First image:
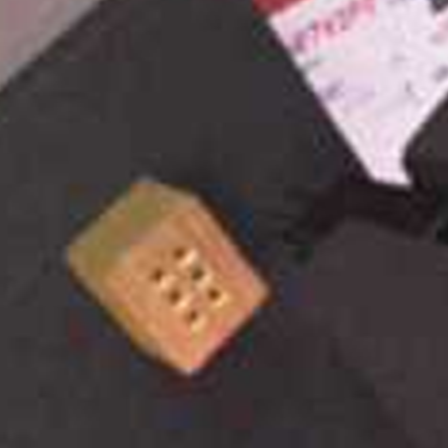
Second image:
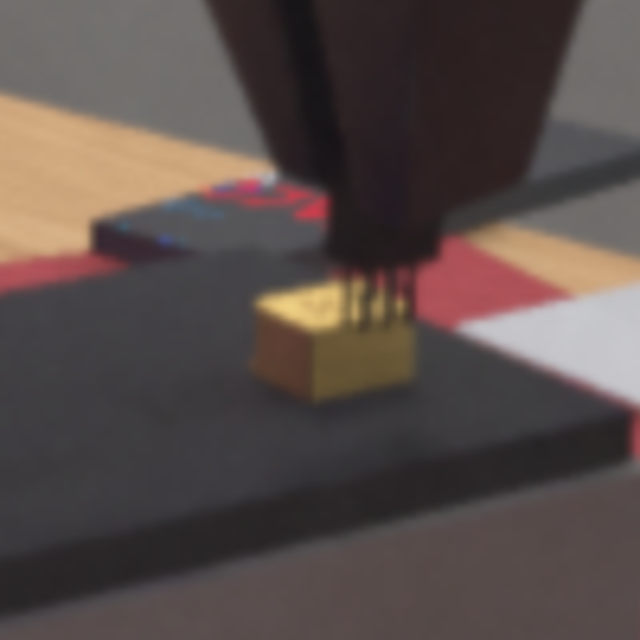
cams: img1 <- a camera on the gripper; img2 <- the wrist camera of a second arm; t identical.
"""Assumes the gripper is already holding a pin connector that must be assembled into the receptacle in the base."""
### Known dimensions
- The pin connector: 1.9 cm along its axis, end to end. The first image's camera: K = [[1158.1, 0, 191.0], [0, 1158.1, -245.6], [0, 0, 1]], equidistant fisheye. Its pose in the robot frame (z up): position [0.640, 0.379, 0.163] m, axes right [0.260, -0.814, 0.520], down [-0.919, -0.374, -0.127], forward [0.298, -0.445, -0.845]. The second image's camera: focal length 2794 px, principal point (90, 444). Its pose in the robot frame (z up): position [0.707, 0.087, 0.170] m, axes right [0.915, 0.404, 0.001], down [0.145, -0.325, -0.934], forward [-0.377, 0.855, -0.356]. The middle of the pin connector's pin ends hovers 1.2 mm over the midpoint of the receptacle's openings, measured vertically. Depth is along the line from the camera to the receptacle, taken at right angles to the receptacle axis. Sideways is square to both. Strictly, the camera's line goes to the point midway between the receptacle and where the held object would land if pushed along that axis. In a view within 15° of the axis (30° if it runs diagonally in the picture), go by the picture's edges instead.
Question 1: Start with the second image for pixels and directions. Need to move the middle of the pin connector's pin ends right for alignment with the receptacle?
no
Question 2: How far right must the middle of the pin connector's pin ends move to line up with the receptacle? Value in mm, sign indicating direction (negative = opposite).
-4.0
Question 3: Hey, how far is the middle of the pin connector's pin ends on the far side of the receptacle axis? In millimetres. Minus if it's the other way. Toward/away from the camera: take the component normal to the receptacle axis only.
-9.0
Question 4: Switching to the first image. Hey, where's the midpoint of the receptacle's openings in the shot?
(189, 286)
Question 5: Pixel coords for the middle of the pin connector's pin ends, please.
(292, 225)
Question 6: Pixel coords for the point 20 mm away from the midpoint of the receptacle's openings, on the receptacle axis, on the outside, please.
(352, 361)
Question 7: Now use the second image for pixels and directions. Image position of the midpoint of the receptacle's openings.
(335, 304)
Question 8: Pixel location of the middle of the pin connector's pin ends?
(377, 323)
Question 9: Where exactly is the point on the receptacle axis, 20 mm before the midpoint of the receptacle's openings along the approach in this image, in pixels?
(342, 97)
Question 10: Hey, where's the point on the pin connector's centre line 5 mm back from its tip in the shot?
(380, 271)
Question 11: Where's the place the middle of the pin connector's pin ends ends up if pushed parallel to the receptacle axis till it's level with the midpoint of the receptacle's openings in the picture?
(376, 336)
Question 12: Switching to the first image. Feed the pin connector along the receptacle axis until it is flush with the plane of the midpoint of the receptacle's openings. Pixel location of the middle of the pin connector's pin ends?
(283, 222)
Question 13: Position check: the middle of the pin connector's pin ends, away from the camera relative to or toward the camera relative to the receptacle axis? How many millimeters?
away, 6.1 mm
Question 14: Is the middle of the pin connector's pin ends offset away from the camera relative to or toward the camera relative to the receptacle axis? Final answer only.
away
